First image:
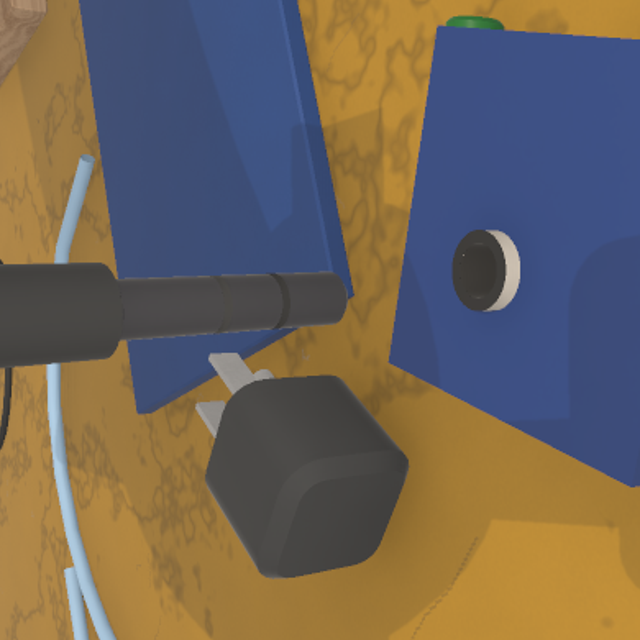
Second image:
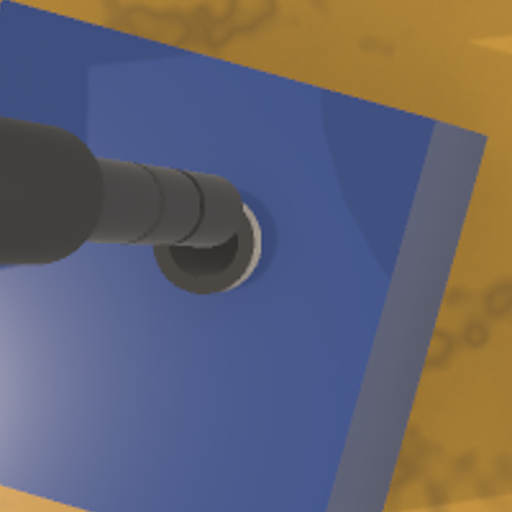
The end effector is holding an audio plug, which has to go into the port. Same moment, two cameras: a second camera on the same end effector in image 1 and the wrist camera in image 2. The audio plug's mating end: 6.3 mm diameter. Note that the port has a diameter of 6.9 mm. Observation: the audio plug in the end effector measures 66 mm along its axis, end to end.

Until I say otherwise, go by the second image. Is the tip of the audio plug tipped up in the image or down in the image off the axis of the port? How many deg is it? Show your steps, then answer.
Tip at [212, 210]
30 mm back along its center line: [37, 194]
If it were straight, that would be at [67, 209]
The difference has a component of 15.9 px up in the image
At about 14.46 px/mm, that's 15.9 / 14.46 = 1.1 mm
Its back end leans asin(1.1 / 30) = 2° that way, so its tip points down in the image
Final answer: 2° down
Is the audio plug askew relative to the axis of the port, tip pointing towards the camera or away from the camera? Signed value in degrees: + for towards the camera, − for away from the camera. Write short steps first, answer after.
If it were straight, the audio plug would be seen about 19° from end-on
It's seen about 23° from end-on
Its back end leans 23 - 19 = 4° away from the camera, so its tip points towards the camera
Final answer: +4
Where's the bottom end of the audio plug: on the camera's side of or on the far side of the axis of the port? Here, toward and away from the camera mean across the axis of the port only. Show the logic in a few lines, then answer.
The second image: tip at [212, 210], port at [203, 242]
The first image: tip at [336, 297], port at [478, 270]
Let g be the gap along the axis, d the offset away from the second image's camera, and s the offset downward in the second image
s ≈ -2.9 mm
In the second image it looks -0.9 mm out along the axis: 0.33 g + 0.94 d + 0.03 s = -0.9
In the first image it looks 16.9 mm out along the axis: 0.75 g - 0.66 d + 0.05 s = 16.9
Solving: g = 16.8 mm, d = -6.8 mm
Final answer: camera's side
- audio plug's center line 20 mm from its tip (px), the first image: [188, 306]
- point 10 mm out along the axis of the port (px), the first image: [414, 270]
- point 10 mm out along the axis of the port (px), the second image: [166, 244]
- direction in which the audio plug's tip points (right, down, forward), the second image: [0.12, 0.06, 0.99]
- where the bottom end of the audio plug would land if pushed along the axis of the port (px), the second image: [269, 211]
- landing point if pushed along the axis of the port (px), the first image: [445, 296]
